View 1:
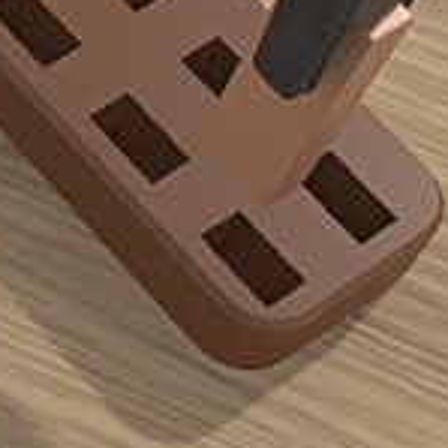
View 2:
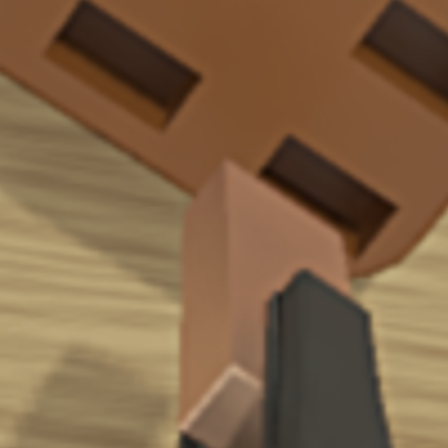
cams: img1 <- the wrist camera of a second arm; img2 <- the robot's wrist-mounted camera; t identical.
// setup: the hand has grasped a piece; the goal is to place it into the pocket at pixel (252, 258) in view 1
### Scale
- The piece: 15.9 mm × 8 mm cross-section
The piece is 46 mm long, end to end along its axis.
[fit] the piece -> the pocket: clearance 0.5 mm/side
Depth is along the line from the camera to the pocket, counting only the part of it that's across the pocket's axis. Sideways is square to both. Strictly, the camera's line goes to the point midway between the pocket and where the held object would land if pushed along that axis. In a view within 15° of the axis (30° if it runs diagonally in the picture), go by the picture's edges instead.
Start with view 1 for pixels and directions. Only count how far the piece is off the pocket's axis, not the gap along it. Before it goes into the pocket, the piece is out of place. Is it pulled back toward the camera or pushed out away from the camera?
Pushed out
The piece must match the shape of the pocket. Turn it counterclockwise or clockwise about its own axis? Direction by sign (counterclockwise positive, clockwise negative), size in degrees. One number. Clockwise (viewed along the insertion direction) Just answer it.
+2
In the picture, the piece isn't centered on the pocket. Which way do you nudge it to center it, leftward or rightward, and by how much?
Rightward, 8.0 mm
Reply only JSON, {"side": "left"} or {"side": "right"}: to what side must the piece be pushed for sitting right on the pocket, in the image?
{"side": "right"}
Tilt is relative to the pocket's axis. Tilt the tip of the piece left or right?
Right
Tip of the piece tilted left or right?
Left
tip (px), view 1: x=248, y=162
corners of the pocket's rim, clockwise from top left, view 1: x=199, y=236, x=239, y=209, x=307, y=281, x=267, y=309
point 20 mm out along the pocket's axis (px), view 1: x=288, y=196
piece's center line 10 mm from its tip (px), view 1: x=269, y=129
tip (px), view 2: x=262, y=222
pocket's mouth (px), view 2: x=323, y=198
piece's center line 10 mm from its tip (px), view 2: x=265, y=262
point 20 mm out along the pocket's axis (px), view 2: x=326, y=270
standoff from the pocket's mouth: 0.0184 m
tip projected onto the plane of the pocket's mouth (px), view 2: x=264, y=159
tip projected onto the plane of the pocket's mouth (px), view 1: x=218, y=221
